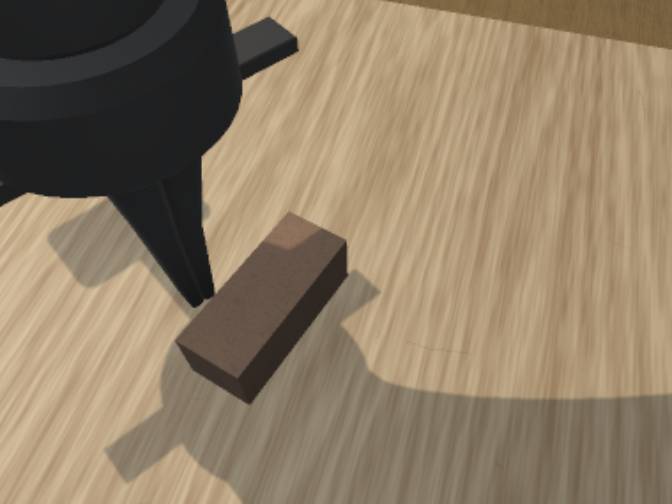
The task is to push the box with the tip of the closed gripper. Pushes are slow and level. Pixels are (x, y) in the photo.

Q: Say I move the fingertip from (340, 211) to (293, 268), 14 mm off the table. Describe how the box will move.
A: It slides along with almost no turn.
